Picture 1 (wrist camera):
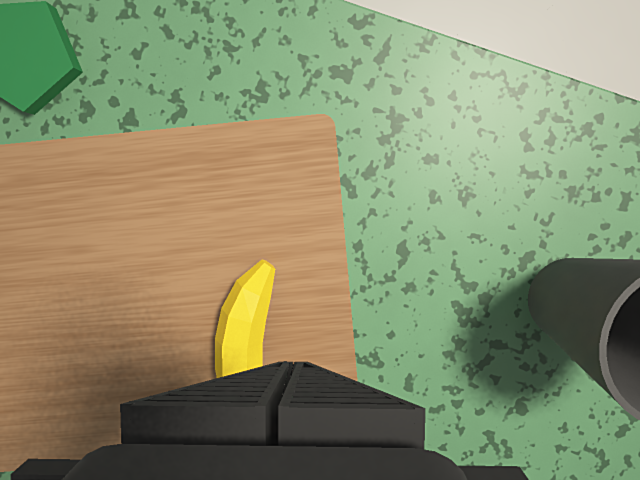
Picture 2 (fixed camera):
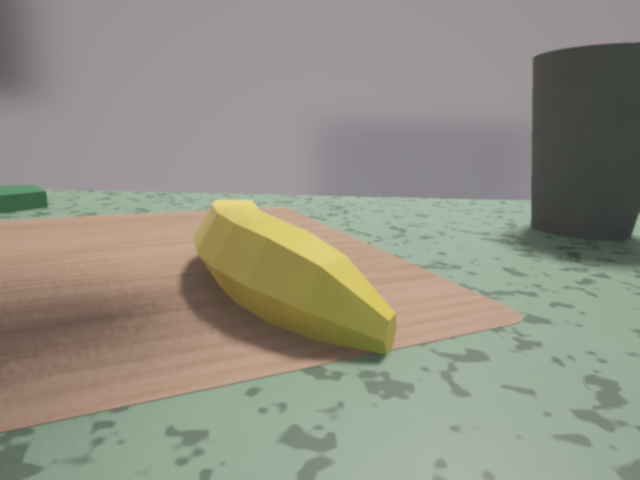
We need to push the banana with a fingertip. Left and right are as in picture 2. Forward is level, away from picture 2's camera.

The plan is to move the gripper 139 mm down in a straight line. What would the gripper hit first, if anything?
Nothing
